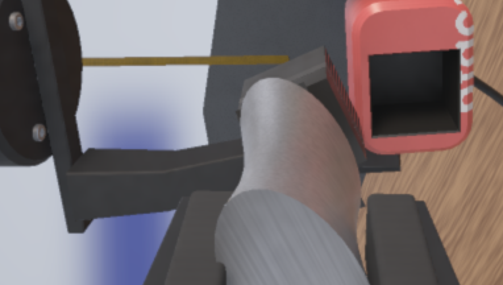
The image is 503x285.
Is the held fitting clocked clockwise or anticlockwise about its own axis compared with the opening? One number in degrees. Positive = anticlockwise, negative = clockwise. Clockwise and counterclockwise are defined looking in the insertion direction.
21
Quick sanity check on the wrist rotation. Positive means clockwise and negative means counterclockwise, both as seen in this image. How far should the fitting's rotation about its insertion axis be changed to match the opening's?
21°
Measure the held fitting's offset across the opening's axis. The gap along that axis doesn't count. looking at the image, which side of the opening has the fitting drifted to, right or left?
left
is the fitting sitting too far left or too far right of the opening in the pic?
too far left
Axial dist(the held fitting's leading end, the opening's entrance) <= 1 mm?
Yes
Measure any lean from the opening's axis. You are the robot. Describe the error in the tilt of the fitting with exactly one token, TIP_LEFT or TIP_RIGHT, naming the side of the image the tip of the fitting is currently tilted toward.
TIP_RIGHT
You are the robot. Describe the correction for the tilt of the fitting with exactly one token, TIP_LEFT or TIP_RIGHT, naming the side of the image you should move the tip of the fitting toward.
TIP_LEFT
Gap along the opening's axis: 0.5 mm
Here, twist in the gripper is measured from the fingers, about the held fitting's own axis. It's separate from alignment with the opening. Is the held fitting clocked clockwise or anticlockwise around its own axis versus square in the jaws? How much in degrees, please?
26 degrees anticlockwise
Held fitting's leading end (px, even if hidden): (302, 98)
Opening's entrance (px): (415, 94)
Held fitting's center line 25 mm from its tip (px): (302, 143)
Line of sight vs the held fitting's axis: 23 degrees
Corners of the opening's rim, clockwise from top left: (370, 56), (459, 50), (458, 131), (373, 136)
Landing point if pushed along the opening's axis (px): (302, 97)
